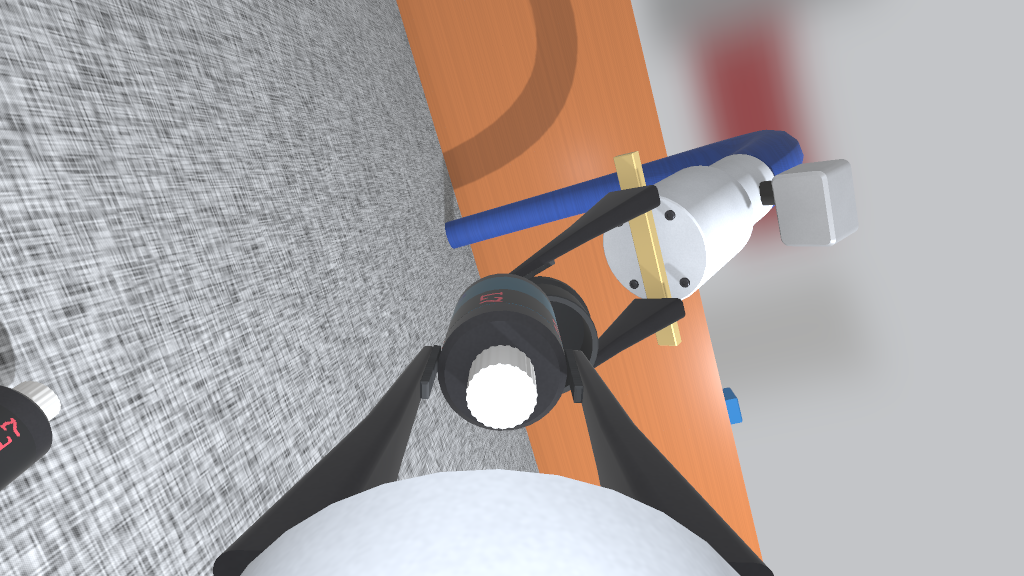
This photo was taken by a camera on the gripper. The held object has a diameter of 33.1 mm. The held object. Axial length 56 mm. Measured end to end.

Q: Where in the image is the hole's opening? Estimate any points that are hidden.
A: x=544, y=347
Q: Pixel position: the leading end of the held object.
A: x=503, y=320
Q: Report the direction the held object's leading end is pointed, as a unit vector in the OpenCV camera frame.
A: [0.00, -0.26, 0.97]
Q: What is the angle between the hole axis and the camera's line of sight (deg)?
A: 22
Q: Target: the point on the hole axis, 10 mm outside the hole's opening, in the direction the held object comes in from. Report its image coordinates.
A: x=548, y=357
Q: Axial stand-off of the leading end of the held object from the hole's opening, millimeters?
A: 9.3 mm
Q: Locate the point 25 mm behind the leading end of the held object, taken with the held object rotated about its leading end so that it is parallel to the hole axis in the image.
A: x=509, y=347
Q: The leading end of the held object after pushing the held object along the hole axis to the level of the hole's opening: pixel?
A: x=502, y=312
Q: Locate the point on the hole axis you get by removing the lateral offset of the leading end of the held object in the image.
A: x=548, y=357
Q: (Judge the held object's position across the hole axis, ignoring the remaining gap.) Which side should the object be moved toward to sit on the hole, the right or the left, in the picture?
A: right
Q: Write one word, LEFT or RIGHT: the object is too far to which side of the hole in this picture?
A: LEFT
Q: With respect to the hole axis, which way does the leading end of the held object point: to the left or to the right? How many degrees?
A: 4 degrees right
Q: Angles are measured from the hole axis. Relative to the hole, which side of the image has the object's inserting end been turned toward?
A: Right
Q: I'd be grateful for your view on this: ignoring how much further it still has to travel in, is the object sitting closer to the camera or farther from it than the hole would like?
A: closer
